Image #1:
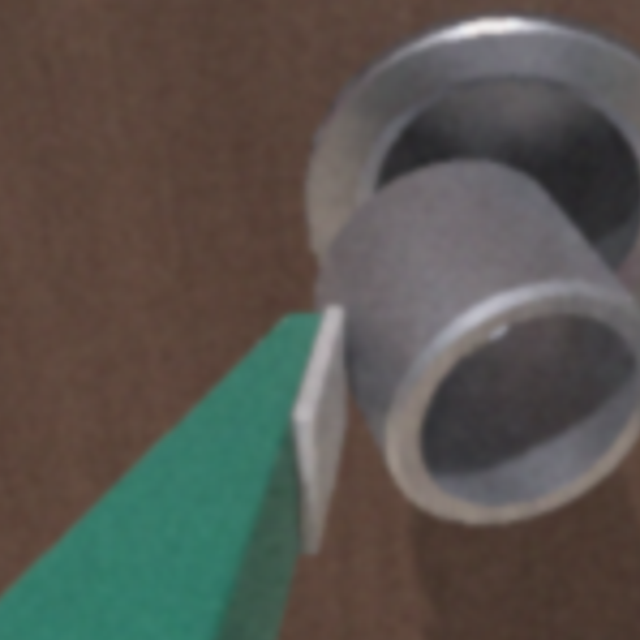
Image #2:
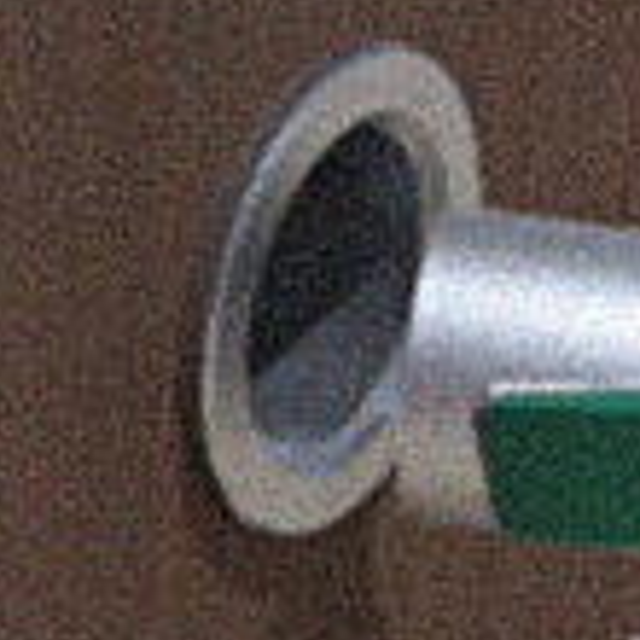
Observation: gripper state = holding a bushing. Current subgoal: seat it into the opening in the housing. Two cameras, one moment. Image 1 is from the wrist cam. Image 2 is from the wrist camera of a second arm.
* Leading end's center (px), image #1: [443, 278]
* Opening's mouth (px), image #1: [510, 214]
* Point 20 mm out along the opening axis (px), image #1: [515, 341]
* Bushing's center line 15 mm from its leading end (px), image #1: [508, 378]
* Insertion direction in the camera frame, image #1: [0.00, -0.56, 0.83]
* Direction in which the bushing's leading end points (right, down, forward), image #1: [-0.36, -0.53, 0.76]
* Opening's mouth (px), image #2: [351, 296]
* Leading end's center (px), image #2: [428, 361]
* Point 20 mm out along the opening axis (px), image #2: [578, 367]
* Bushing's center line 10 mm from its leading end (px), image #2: [561, 381]
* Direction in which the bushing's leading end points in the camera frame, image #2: [-0.99, -0.15, 0.05]
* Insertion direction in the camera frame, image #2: [-0.88, -0.31, 0.36]
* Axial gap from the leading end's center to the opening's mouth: 10.6 mm
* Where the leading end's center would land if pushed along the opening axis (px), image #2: [308, 322]
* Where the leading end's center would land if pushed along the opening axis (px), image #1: [445, 215]

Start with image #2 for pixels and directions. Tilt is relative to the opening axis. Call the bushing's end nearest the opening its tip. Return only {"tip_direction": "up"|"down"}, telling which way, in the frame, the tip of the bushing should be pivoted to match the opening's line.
{"tip_direction": "up"}

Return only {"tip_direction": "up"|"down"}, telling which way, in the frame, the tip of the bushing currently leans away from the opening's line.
{"tip_direction": "down"}

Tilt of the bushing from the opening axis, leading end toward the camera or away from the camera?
Toward

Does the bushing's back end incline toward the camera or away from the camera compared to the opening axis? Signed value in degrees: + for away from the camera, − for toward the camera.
19.4

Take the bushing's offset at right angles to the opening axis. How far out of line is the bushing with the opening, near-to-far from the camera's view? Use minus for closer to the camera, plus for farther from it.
-5.4 mm

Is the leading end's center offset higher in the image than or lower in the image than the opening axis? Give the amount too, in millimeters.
Lower, 2.9 mm
